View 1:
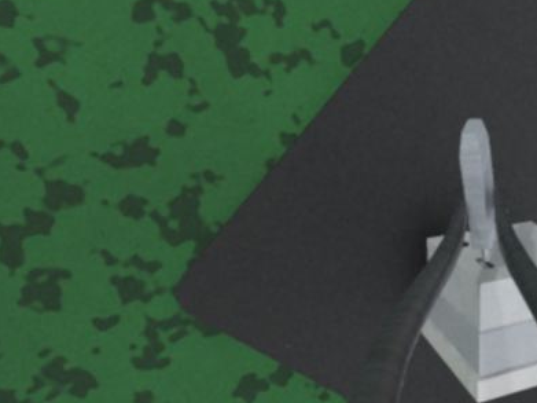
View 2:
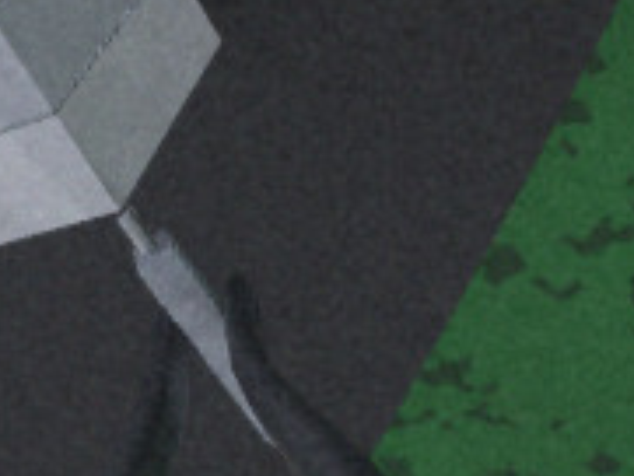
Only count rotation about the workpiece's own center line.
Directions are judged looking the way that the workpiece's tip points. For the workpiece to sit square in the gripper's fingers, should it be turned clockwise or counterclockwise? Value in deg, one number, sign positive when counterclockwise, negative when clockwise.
10

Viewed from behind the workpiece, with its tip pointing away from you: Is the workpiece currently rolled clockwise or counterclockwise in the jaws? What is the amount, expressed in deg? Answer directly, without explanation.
clockwise, 10 deg
